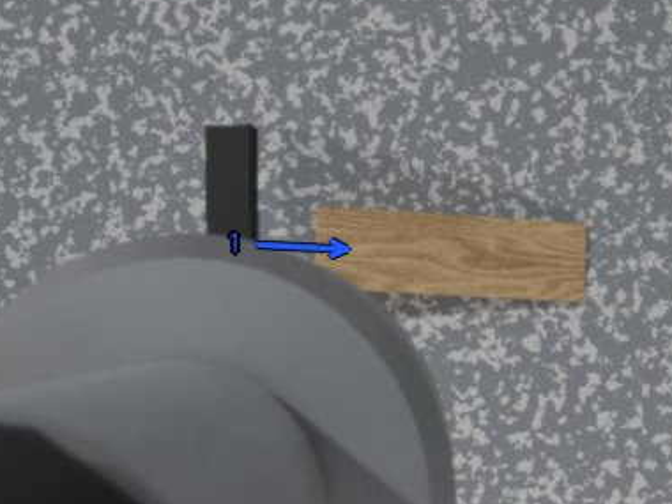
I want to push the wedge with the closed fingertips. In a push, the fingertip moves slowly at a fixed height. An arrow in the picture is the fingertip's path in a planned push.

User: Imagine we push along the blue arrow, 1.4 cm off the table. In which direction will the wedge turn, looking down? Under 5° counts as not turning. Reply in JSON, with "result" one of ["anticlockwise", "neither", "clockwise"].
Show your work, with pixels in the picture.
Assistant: The push goes from (258, 244) to (346, 249).
In the picture, it goes mostly right.
The center of mass is at (418, 253).
The push's line passes through the center of mass.
Pushing right, through the center of mass, slides it with almost no turn.
Answer: {"result": "neither"}
